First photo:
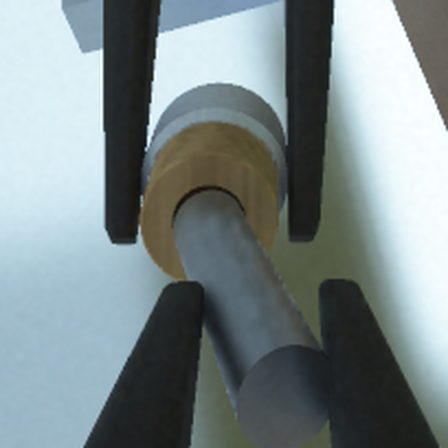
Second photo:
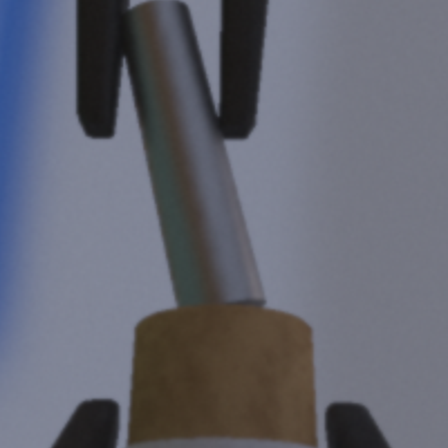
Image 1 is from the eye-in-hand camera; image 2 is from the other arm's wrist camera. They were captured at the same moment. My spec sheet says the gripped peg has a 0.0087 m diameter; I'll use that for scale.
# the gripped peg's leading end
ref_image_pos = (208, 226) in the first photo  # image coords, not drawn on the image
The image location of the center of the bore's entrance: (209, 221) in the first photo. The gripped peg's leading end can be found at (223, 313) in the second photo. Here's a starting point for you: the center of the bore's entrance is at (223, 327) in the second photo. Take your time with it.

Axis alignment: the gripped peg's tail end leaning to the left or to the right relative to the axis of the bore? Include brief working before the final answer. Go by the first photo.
Tip at (208, 226)
30 mm back along its center line: (274, 368)
If it were straight, that would be at (185, 393)
The difference has a component of 84.6 px to the right
At about 11.5 px/mm, that's 84.6 / 11.5 = 7.4 mm
Its tail end leans asin(7.4 / 30) = 14° that way, so its tip points to the left
=> Right
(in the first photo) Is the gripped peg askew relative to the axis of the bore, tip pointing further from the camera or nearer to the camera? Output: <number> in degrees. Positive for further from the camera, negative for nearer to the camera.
5
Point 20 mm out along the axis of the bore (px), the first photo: (196, 317)
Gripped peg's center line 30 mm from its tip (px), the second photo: (161, 49)
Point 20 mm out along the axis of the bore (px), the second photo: (225, 136)
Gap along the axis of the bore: 1.3 mm
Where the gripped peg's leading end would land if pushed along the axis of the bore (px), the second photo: (223, 327)
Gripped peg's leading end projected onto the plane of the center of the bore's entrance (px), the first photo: (209, 221)
